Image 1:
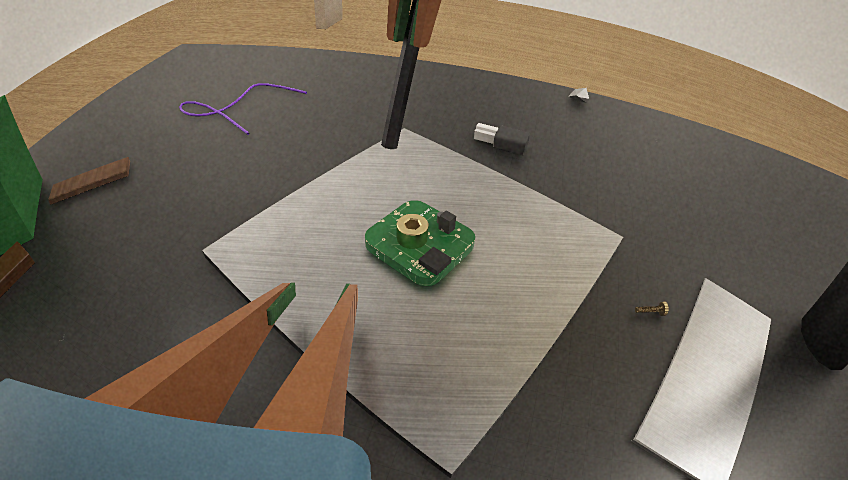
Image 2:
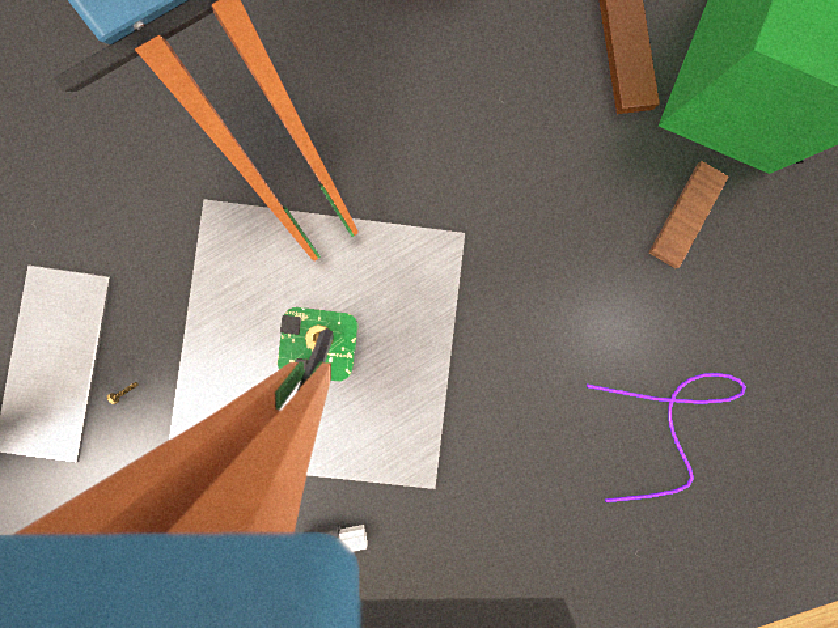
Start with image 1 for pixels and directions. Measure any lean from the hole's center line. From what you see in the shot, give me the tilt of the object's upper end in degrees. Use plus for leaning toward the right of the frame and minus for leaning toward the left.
11°
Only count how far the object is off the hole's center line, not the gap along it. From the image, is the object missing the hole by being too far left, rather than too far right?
Yes
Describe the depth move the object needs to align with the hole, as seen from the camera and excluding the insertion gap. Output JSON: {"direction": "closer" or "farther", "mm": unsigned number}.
{"direction": "closer", "mm": 4.5}
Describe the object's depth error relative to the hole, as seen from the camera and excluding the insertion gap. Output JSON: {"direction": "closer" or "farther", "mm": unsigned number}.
{"direction": "farther", "mm": 4.5}
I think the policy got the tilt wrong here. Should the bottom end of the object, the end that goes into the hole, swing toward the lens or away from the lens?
away
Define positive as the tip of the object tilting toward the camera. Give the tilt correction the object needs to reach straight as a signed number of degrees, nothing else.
-19
